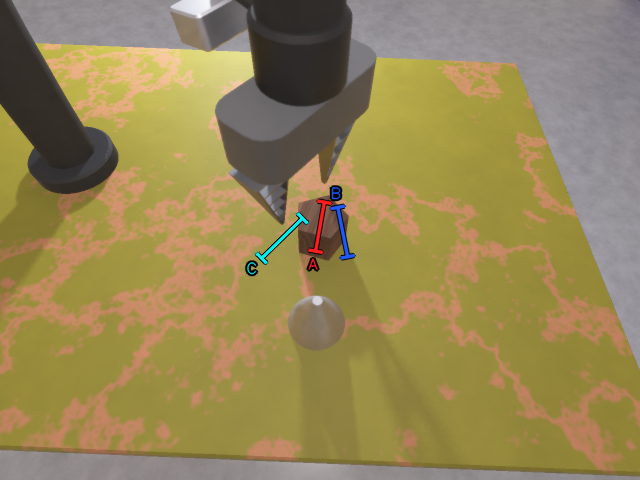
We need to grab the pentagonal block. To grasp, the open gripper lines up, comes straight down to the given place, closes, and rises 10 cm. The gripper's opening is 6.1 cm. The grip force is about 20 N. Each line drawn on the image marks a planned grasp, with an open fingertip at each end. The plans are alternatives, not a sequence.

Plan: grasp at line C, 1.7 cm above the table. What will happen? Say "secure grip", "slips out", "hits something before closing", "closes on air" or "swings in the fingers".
hits something before closing

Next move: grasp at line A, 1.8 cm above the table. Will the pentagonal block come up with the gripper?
Yes.

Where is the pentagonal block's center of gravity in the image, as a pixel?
[320, 228]
